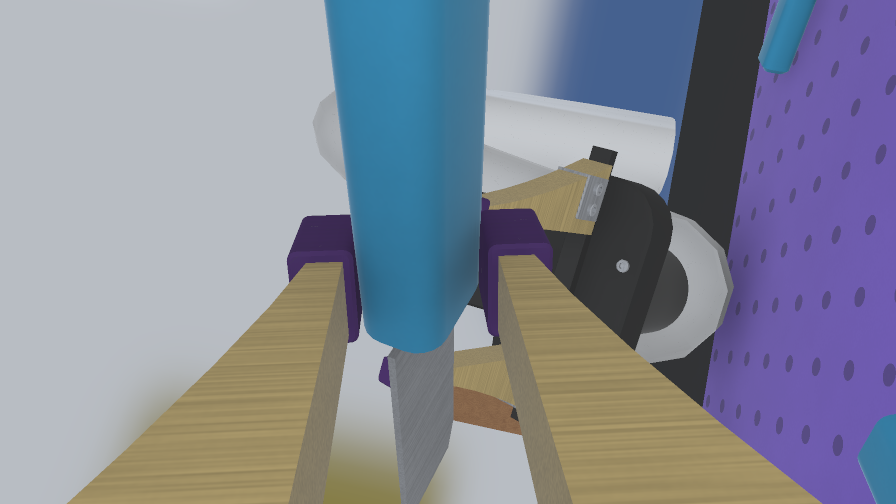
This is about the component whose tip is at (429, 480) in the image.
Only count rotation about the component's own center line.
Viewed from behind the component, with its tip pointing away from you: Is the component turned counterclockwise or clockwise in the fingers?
clockwise
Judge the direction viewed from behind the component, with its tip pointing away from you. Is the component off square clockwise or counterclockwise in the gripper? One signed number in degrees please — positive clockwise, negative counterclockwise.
28
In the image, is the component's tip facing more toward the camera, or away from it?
away
